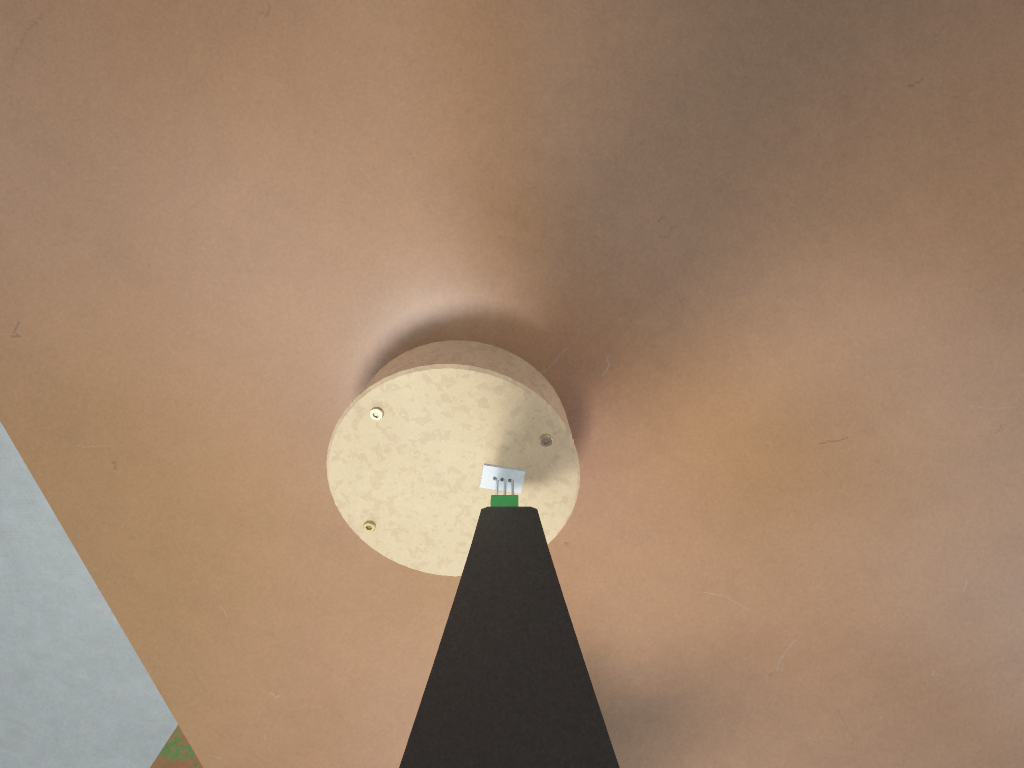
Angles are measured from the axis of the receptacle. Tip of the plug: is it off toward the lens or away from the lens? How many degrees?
Toward the lens, 12°
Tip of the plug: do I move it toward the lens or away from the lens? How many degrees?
Away from the lens, 12°
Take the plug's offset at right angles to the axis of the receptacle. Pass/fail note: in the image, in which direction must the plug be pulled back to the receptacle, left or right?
Left
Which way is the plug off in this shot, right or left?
It's off to the right.
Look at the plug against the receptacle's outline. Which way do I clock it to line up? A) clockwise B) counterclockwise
A
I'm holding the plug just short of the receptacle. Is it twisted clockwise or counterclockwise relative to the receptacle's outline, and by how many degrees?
Counterclockwise, 10 degrees.
